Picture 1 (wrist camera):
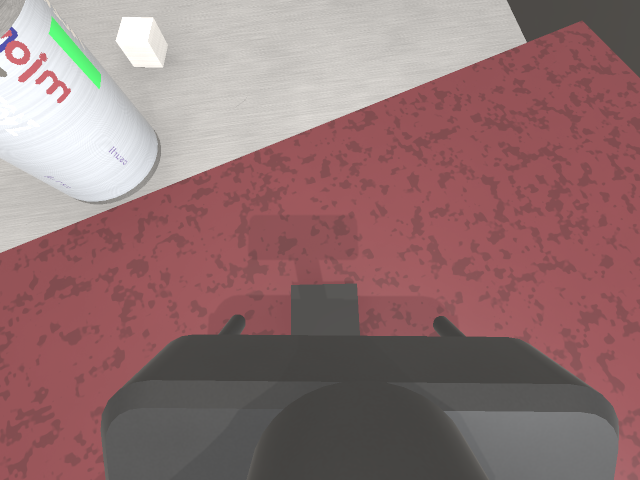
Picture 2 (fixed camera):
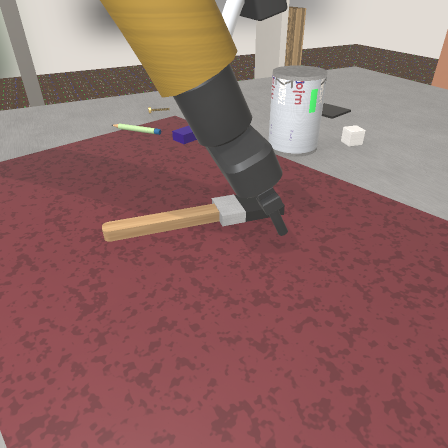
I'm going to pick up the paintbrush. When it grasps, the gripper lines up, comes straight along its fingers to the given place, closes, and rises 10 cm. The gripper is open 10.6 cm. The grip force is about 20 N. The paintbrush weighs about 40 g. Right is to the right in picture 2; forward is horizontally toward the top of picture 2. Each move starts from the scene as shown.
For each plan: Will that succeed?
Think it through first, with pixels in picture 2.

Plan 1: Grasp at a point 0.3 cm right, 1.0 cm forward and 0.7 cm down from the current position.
Open fingertips: [247, 183] and [282, 230]
Their height above the table: 0.4 cm
Way in: clear.
The fingers overlap it by 1.1 cm from their tips.
Width at the pads: 3.8 cm
Once gripped, the pads press on it head-on.
Weight: about 40 g
Center of mass: [210, 213]
The pads can hold that.
Answer: Yes.

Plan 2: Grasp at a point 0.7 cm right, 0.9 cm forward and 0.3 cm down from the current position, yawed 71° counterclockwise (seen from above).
Open fingertips: [220, 201] and [315, 203]
Their height above the table: 0.8 cm
Way in: a finger hits the paintbrush at [215, 200].
Answer: No.

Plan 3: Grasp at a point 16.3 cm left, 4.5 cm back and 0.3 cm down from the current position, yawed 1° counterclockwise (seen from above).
Open fingertips: [100, 204] and [105, 263]
Their height above the table: 0.9 cm
Way in: clear.
The fingers overlap it by 0.3 cm from their tips.
They meet a corner or a slope.
That's too steep for friction to hold.
Answer: No.

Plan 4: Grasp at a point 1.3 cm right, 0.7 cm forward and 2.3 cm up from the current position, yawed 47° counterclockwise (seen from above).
Open fingertips: [230, 172] and [323, 192]
Their height above the table: 3.4 cm
Way in: clear.
Between the pads: nothing. They close 2.2 cm short of it.
Answer: No.

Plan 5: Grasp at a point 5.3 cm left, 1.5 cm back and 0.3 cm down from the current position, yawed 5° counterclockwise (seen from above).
Open fingertips: [198, 191] and [232, 241]
Their height above the table: 0.8 cm
Way in: clear.
The fingers overlap it by 0.7 cm from their tips.
Width at the pads: 1.8 cm
Once gripped, the pads press on it head-on.
Weight: about 40 g
Center of mass: [210, 213]
The pads can hold that.
Answer: Yes.
